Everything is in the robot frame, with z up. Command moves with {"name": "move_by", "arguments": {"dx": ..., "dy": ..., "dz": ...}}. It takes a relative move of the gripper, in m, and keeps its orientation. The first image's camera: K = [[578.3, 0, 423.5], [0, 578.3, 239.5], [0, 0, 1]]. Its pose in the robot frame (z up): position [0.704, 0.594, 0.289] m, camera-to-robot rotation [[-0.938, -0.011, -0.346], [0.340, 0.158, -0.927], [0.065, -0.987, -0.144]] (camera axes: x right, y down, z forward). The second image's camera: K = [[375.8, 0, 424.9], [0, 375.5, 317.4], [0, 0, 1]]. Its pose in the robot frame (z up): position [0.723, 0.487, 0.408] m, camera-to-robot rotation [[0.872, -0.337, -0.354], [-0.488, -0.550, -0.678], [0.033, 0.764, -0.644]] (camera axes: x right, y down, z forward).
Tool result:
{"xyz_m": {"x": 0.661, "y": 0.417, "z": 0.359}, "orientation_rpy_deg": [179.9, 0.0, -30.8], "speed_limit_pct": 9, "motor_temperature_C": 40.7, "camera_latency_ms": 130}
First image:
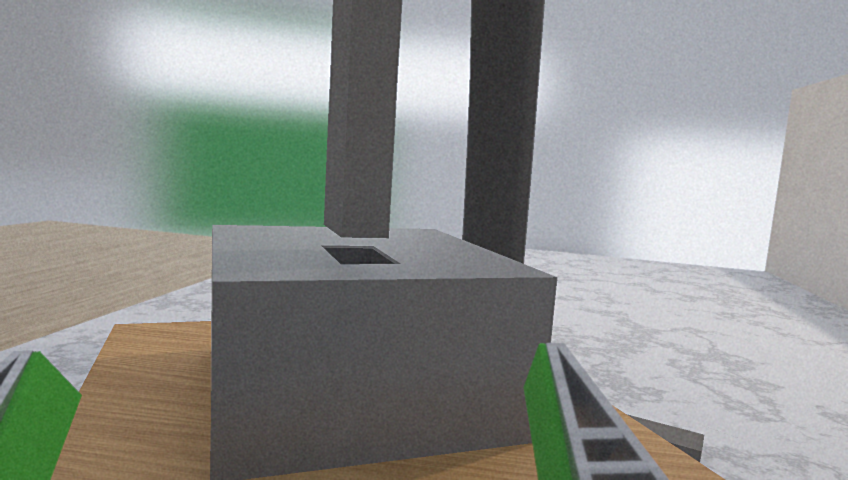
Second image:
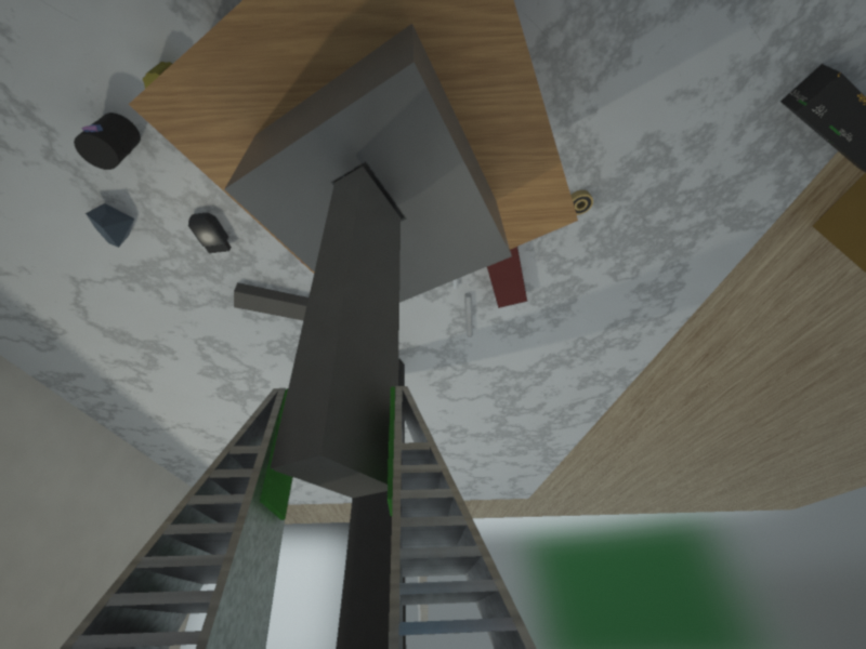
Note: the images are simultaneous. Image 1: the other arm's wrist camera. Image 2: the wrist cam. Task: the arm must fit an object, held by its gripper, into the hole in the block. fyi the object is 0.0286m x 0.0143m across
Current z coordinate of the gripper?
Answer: 0.359
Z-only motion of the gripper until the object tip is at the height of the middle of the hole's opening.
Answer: {"name": "move_by", "arguments": {"dx": 0.000, "dy": 0.000, "dz": -0.008}}
